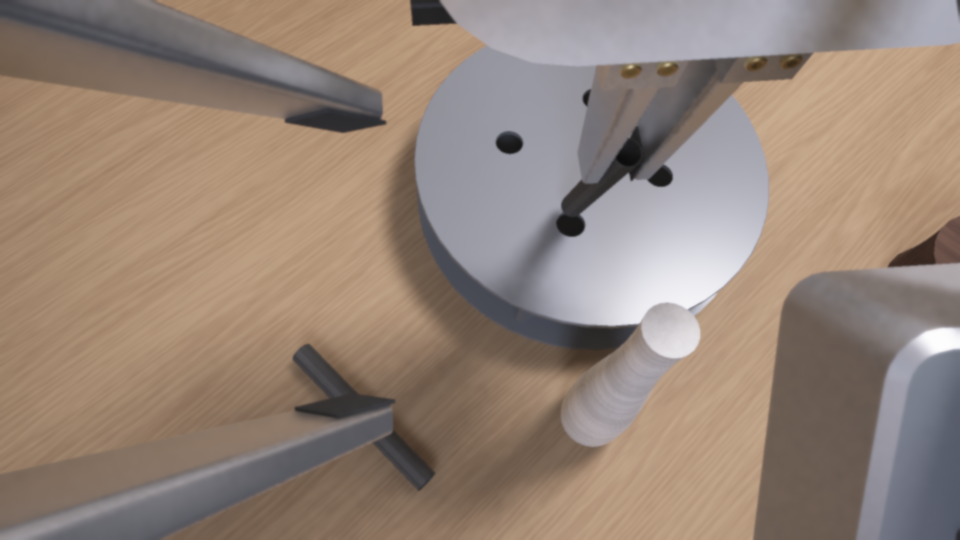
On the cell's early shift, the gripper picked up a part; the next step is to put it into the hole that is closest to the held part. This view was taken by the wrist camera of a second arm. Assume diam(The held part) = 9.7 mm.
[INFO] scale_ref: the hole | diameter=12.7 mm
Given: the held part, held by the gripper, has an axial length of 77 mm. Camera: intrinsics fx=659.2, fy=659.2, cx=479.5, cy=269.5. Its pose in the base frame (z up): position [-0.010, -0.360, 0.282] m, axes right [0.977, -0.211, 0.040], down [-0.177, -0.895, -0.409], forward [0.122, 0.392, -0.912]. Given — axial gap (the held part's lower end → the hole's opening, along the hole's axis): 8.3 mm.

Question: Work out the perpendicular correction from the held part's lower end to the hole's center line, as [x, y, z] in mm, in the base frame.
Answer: [-0.4, -4.3, 0.0]

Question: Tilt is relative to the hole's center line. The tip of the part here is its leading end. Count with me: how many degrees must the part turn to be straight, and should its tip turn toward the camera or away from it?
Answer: 16 degrees, toward the camera.

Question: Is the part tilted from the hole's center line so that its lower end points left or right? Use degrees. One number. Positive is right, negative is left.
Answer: -8

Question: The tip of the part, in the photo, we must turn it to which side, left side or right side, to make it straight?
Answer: right

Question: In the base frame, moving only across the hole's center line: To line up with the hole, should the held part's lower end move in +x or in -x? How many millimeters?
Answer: 0 mm

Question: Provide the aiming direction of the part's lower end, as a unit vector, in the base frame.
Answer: [0.02, 0.30, -0.95]

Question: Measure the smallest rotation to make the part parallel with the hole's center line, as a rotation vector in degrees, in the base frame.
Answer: [-18, 1, 0]

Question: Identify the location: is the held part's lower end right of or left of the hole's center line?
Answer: left

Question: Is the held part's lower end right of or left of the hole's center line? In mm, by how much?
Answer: 2 mm left

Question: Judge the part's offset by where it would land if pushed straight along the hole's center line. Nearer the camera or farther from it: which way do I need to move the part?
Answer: Nearer the camera.

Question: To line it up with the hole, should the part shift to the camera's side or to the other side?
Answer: the camera's side

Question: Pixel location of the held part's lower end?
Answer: (572,205)

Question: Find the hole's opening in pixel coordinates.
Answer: (570,224)

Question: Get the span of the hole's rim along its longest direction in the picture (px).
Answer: 30

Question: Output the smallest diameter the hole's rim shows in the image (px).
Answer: 25

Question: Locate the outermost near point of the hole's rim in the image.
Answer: (566,236)

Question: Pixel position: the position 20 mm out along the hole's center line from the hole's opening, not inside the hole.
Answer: (579,200)

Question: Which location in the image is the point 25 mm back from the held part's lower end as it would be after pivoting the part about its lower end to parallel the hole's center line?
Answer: (583,173)

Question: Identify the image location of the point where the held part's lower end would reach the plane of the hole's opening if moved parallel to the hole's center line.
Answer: (569,215)
